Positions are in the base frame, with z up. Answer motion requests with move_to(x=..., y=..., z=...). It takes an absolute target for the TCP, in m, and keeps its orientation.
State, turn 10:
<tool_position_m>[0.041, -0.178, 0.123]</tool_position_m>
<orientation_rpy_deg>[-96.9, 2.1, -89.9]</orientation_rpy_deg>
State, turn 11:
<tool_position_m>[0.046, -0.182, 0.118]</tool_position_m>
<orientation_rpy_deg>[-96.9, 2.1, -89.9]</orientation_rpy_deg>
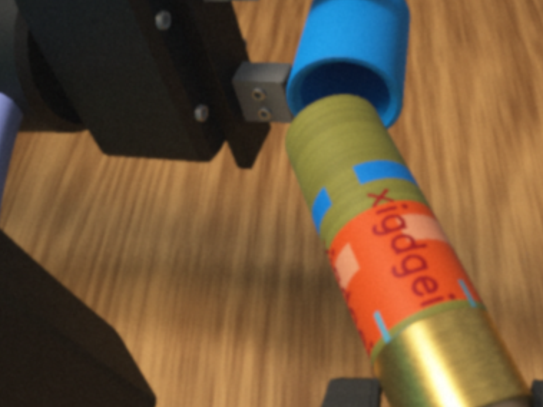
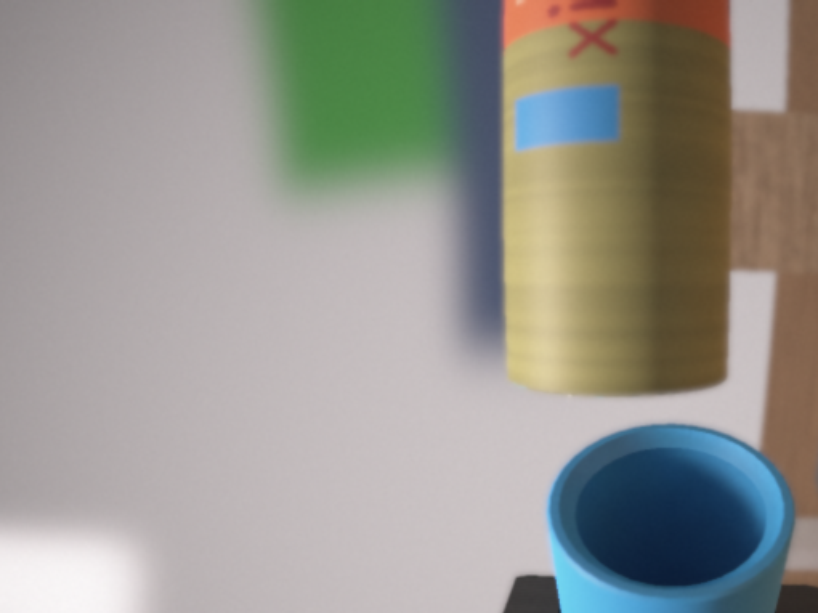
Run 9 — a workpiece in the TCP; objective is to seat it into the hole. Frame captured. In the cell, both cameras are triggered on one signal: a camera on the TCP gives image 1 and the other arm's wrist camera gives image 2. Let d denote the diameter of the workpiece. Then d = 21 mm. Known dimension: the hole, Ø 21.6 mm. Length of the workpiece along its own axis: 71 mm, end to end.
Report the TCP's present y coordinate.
-0.182 m

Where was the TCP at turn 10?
[0.041, -0.178, 0.123]
